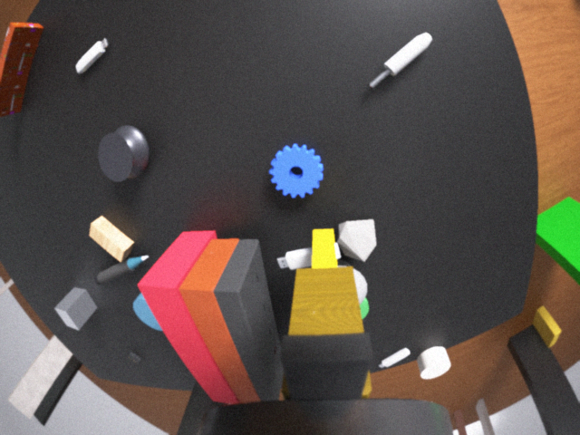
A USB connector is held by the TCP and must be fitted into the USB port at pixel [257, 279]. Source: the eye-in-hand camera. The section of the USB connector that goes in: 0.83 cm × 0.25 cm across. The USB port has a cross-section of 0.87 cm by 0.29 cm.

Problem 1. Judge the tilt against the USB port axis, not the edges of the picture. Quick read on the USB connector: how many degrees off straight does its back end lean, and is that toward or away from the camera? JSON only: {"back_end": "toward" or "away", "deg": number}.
{"back_end": "toward", "deg": 7}
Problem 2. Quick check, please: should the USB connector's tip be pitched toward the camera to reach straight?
Yes
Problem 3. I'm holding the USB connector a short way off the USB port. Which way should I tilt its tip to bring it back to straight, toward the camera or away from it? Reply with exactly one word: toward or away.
toward
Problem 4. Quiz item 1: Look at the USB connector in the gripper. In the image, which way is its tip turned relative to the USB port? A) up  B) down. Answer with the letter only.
B
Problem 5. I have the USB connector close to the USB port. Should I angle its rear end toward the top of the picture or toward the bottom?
Bottom
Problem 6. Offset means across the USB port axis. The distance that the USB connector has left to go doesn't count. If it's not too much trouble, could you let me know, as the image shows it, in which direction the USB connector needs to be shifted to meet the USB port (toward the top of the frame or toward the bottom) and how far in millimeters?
Toward the bottom of the frame, 11 mm
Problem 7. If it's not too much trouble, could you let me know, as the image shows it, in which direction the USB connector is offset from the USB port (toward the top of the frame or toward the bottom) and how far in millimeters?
Toward the top of the frame, 11 mm
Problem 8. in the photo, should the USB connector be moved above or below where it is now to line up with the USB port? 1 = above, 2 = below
2
